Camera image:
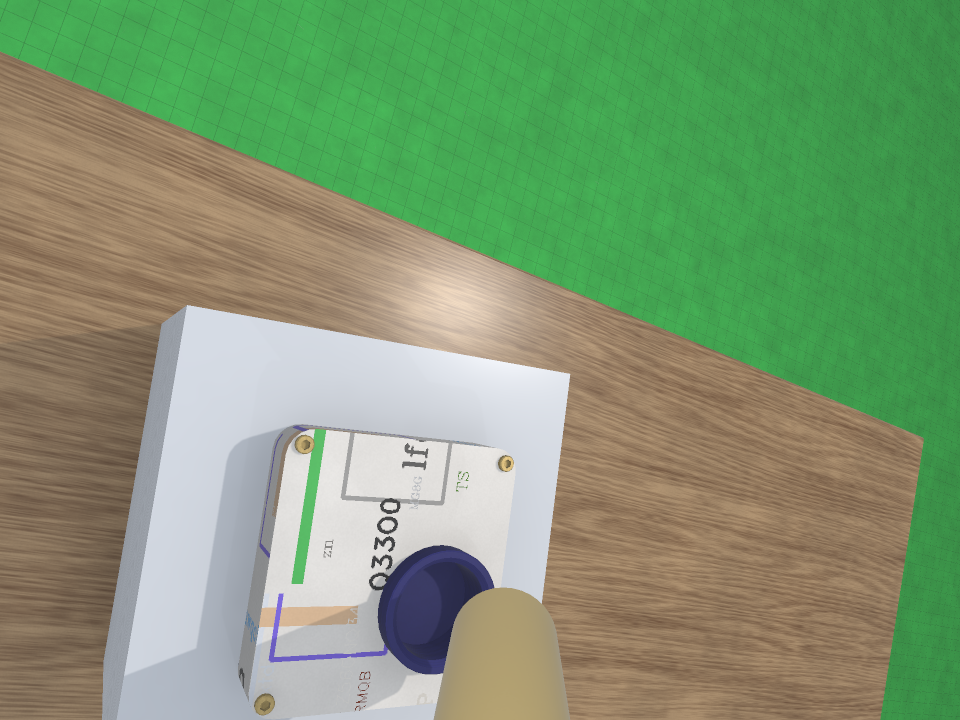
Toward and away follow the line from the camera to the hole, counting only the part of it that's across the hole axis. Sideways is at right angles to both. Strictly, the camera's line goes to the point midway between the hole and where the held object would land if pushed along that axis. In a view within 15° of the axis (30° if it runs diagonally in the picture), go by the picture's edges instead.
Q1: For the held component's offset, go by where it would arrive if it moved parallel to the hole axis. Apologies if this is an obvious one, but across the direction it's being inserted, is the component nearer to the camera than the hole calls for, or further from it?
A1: further
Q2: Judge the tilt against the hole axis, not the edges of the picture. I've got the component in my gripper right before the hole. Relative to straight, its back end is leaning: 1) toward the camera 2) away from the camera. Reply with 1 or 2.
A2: 1
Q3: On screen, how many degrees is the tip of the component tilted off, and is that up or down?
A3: 21°, up
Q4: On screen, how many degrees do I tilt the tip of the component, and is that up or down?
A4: 21°, down
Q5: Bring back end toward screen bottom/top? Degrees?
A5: Toward screen top, 21°
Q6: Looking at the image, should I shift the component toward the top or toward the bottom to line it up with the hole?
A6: Shift it toward the bottom of the image.
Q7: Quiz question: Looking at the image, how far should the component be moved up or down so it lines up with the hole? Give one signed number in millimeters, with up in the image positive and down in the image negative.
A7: -4 mm
